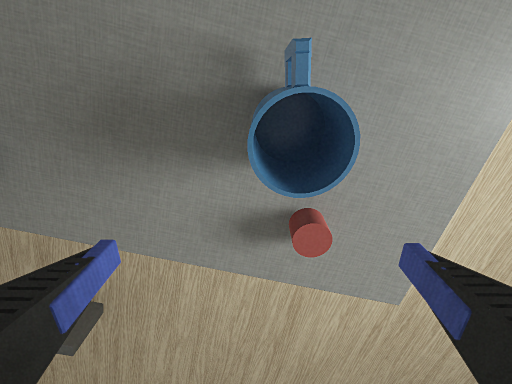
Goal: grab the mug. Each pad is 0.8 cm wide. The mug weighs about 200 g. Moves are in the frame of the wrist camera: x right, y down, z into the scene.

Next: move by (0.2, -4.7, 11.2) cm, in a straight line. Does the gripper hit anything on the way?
Yes.

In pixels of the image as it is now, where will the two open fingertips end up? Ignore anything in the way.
(195, 161) and (323, 162)

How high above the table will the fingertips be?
5.7 cm

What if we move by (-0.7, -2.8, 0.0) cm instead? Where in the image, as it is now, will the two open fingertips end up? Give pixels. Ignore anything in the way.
(100, 176) and (380, 179)

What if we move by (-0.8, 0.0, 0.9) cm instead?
(111, 246) and (368, 249)

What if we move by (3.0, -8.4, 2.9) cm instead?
(211, 64) and (427, 64)

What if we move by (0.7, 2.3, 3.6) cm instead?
(170, 278) and (372, 281)

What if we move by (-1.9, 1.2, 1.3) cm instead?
(90, 272) and (336, 275)

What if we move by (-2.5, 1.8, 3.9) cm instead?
(112, 267) and (309, 270)

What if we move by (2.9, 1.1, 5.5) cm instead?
(218, 248) and (396, 250)

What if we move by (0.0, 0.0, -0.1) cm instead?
(117, 251) and (402, 255)
